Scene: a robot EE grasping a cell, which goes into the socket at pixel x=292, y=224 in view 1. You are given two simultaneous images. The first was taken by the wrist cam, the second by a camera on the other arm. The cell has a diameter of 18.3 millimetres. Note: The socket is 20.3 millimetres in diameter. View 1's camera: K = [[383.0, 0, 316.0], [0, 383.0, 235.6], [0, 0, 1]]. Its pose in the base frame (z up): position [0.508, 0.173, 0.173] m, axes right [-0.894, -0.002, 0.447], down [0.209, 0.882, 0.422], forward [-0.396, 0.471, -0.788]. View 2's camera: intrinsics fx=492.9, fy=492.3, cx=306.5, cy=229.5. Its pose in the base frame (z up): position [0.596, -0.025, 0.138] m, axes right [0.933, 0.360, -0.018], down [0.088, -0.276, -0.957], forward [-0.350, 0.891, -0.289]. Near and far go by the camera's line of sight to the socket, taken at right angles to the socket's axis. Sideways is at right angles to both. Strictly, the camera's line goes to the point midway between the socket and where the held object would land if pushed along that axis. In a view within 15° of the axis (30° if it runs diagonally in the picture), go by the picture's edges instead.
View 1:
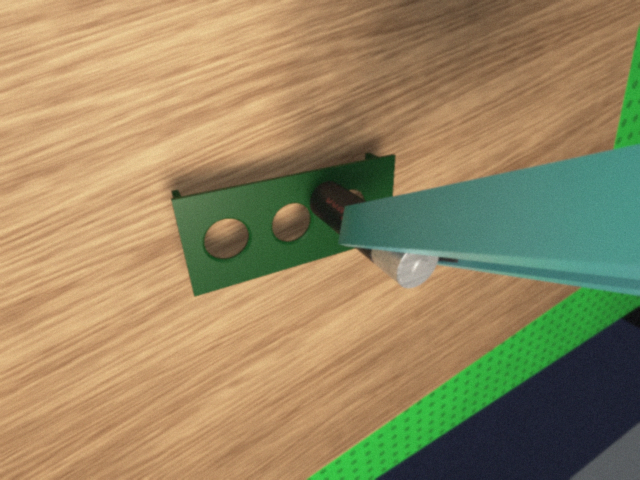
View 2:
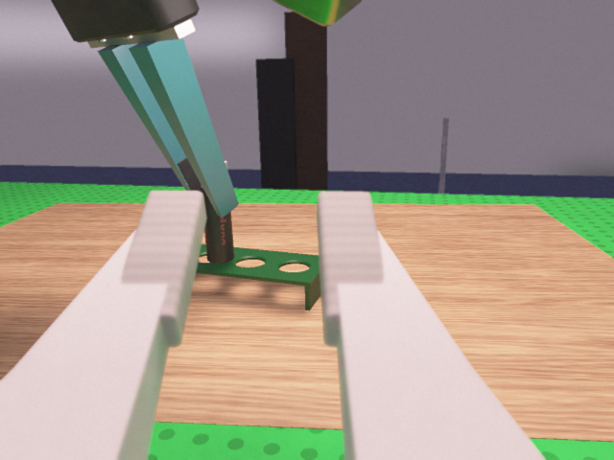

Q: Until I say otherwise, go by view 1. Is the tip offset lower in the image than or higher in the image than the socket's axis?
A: Higher

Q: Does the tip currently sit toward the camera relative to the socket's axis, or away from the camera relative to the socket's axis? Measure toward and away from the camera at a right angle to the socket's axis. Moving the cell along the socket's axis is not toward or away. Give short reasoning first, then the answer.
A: View 1: tip at (326, 199), socket at (292, 224)
View 2: tip at (221, 258), socket at (250, 261)
Let g be the gap along the axis, d the offset away from view 1's camera, and s the offset downward in view 1
s ≈ -19.4 mm
In view 1 it looks 2.9 mm out along the axis: 0.56 g + 0.82 d + 0.08 s = 2.9
In view 2 it looks 2.8 mm out along the axis: 0.94 g + 0.33 d + 0.09 s = 2.8
Solving: g = 3.9 mm, d = 2.8 mm
=> Away
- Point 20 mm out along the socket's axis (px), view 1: (311, 242)
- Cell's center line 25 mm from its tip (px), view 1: (355, 220)
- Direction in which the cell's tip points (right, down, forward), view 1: [-0.47, -0.43, 0.77]
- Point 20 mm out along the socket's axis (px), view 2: (248, 233)
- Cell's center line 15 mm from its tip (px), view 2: (219, 237)
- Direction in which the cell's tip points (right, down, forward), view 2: [0.03, 0.96, 0.27]
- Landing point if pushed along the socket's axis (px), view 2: (221, 264)
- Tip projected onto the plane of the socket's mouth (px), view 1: (322, 196)

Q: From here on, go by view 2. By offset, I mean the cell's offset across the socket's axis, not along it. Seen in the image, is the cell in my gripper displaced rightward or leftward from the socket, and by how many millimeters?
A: Leftward, 19.5 mm

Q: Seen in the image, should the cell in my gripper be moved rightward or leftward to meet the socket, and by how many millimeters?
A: Rightward, 19.5 mm
